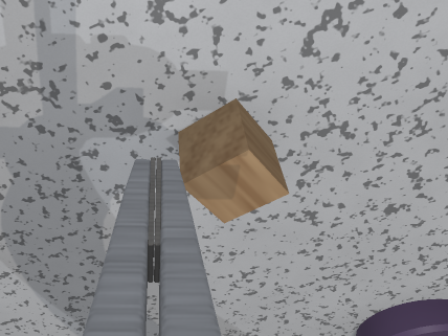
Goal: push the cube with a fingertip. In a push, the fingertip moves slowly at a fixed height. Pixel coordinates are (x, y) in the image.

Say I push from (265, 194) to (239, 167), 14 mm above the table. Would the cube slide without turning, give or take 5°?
Yes.
